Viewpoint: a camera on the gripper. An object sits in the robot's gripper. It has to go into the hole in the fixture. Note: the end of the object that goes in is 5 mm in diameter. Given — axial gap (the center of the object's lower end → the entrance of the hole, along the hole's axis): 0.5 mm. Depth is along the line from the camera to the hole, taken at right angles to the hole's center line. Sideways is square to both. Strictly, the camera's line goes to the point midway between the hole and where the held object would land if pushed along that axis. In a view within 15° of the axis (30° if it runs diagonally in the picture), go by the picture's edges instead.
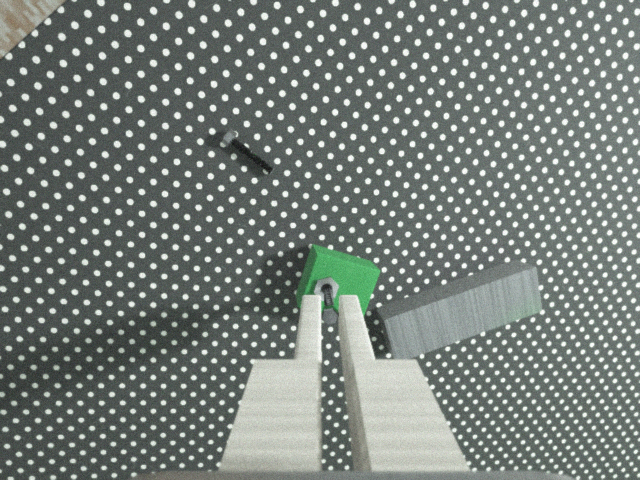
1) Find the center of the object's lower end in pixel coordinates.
[328, 292]
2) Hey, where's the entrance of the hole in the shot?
[326, 289]
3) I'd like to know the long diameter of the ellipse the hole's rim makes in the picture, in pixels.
11
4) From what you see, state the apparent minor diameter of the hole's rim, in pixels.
10
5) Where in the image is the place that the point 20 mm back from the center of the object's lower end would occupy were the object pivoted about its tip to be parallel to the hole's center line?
[334, 307]
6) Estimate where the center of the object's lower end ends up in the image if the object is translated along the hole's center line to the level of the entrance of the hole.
[328, 292]
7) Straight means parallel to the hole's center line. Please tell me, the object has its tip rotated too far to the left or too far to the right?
Too far to the right.
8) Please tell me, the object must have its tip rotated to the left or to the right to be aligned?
To the left.
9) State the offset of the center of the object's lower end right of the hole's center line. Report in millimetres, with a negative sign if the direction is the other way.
0.2
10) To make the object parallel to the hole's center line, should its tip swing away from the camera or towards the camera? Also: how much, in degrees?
3° towards
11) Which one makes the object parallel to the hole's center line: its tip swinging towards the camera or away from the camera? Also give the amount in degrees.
3° towards
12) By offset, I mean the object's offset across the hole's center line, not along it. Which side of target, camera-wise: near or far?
Far.
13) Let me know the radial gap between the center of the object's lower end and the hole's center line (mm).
2.0
